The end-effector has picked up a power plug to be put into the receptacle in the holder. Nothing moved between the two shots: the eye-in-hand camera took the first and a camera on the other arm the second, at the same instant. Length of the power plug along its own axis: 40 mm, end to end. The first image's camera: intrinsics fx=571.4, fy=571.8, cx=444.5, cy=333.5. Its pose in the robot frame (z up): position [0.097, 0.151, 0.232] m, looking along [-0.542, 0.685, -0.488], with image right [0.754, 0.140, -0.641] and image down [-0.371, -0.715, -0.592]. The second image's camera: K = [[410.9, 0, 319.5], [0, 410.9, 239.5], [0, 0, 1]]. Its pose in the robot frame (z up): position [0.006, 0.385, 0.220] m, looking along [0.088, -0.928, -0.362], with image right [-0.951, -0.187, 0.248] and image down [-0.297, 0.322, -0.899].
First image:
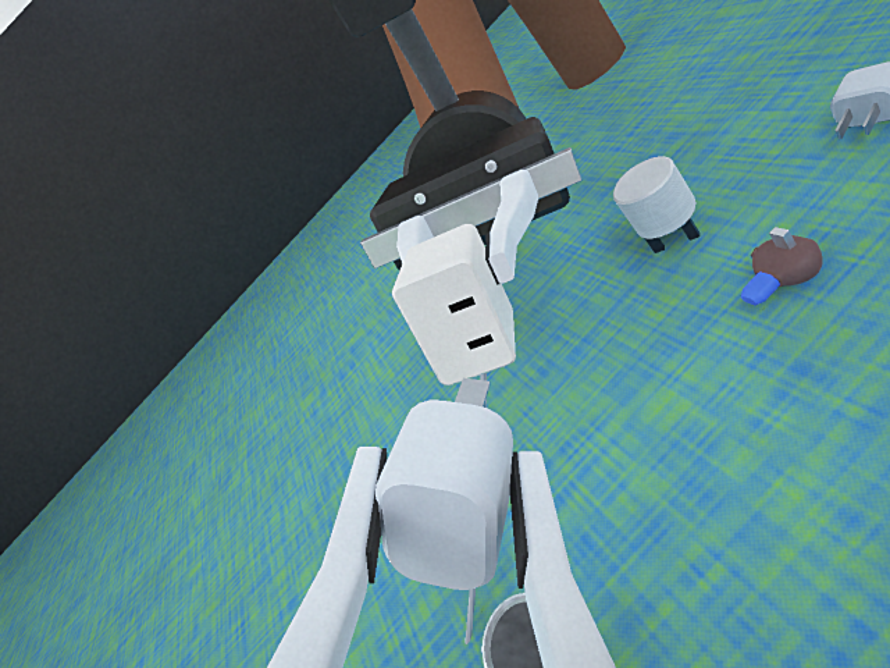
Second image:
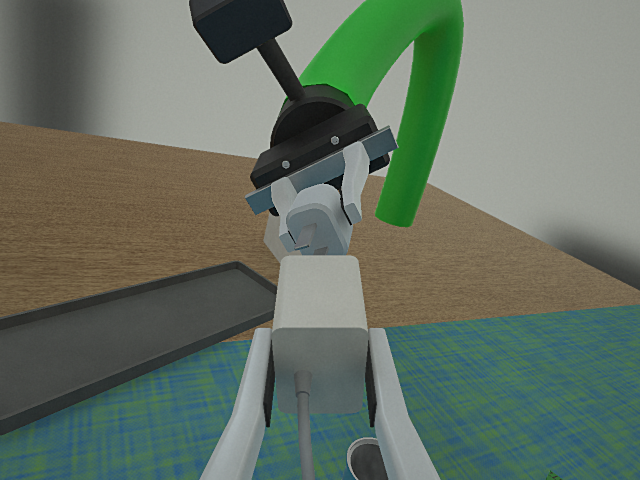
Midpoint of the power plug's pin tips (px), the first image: (476, 402)
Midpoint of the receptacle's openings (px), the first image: (471, 323)
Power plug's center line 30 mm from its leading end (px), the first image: (447, 498)
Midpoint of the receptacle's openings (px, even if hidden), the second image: (305, 298)
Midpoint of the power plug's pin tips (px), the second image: (308, 260)
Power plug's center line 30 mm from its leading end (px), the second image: (321, 223)
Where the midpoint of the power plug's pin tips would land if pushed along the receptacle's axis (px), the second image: (306, 312)
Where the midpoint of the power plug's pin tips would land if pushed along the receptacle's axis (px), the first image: (479, 341)
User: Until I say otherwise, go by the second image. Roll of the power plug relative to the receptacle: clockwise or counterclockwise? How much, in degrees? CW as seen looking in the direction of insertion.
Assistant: Clockwise, 24°
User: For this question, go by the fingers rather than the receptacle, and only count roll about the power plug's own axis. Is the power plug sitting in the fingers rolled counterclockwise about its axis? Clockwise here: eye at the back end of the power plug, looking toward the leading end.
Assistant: Yes
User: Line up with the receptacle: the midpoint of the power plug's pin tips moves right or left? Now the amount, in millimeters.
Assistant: 0 mm
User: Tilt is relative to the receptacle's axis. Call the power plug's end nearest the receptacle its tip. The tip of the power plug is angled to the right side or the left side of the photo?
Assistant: It is angled to the left side.
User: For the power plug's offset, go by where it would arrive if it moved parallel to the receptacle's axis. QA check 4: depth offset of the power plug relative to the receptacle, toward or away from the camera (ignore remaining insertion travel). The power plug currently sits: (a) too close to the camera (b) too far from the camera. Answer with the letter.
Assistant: b
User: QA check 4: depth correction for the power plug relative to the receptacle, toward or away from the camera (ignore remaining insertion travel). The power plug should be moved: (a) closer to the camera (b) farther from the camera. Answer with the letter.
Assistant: a
